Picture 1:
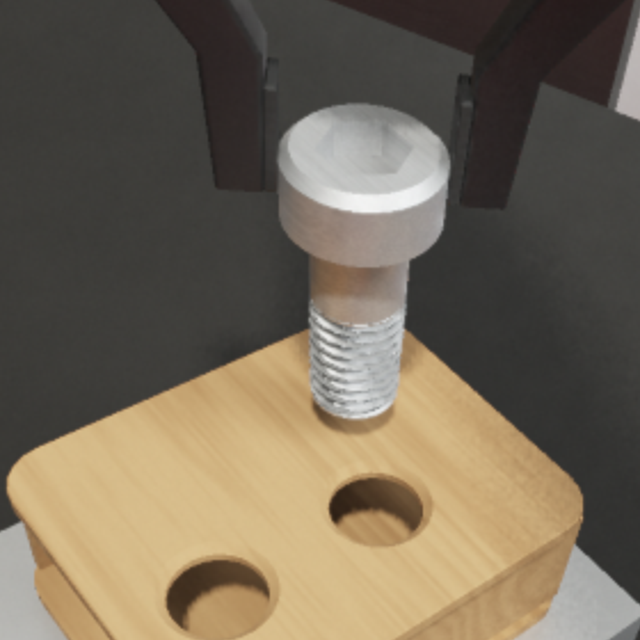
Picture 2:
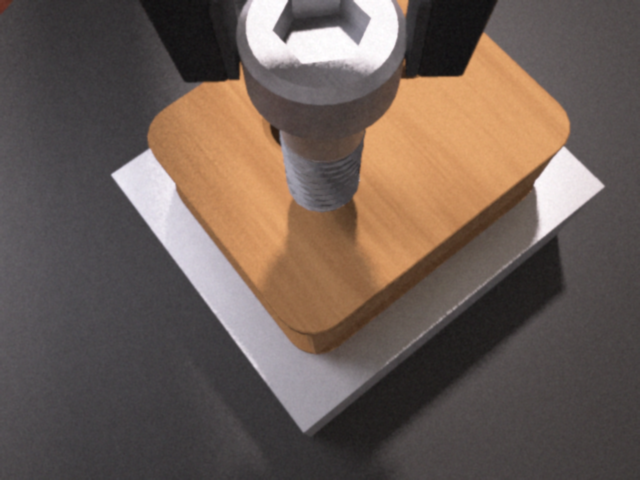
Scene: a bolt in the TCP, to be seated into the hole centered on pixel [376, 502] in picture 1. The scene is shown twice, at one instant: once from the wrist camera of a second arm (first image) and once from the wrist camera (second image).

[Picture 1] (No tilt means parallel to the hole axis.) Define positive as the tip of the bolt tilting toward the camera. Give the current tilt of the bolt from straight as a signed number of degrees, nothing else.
-2.6
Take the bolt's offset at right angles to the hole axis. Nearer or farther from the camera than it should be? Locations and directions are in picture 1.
farther
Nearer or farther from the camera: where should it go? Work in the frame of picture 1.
nearer
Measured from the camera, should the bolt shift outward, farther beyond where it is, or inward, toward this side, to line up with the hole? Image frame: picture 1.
Inward
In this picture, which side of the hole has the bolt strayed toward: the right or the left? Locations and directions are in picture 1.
It has strayed toward the left.
